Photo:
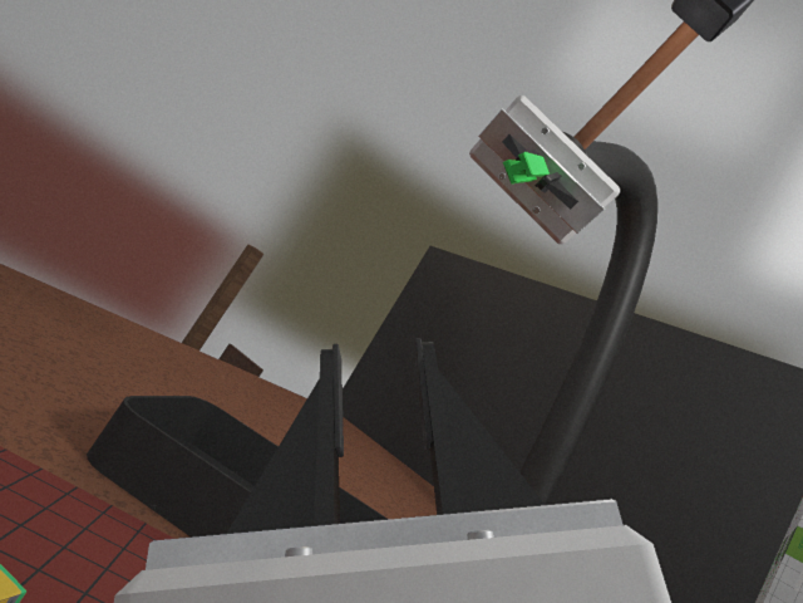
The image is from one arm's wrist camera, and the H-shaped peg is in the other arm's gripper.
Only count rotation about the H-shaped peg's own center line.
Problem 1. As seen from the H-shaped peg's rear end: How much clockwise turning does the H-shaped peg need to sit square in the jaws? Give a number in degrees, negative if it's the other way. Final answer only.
23
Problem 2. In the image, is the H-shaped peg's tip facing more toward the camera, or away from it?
toward
